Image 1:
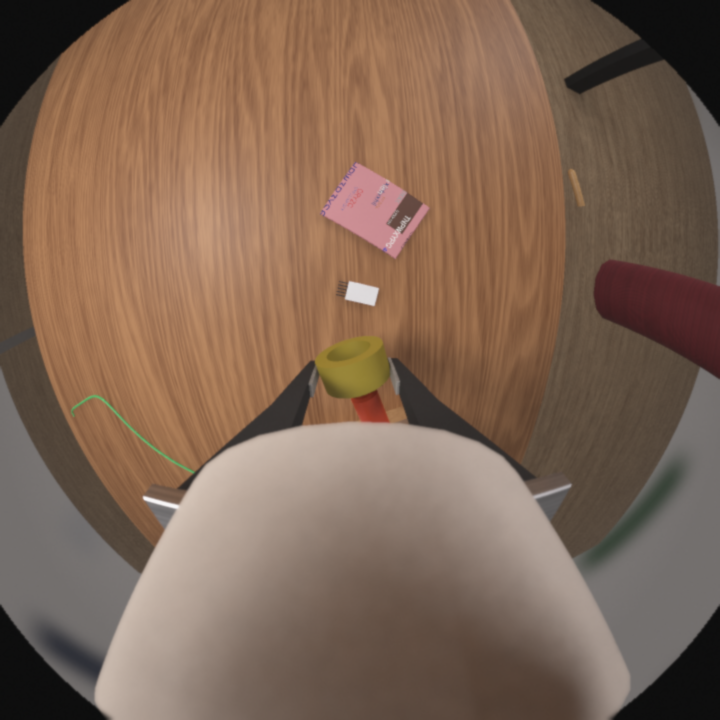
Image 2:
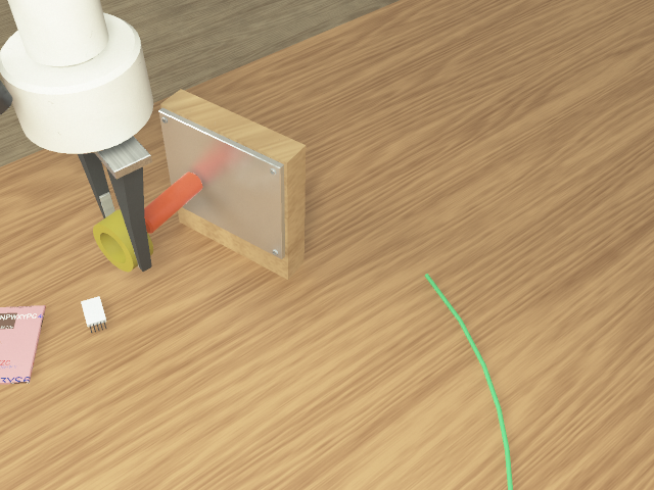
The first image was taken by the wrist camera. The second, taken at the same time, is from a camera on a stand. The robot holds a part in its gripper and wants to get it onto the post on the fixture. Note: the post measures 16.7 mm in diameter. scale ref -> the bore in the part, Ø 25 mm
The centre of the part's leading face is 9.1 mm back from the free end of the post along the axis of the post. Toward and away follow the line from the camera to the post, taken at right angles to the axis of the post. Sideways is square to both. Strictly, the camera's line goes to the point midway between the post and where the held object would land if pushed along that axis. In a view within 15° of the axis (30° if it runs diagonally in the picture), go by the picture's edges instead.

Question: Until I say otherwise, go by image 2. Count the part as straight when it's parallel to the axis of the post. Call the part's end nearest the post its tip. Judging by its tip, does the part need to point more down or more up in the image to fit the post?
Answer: up
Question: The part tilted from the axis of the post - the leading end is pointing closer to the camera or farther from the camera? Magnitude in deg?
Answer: closer, 1.7 degrees
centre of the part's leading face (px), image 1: (357, 379)
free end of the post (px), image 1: (363, 392)
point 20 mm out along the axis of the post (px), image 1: (350, 363)
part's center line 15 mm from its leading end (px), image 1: (350, 356)
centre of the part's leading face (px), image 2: (133, 233)
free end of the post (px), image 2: (142, 225)
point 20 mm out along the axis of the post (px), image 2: (122, 242)
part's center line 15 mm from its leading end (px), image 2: (117, 245)
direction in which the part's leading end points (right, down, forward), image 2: [0.61, -0.56, 0.57]
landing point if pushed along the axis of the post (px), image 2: (142, 225)
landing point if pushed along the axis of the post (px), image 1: (363, 392)
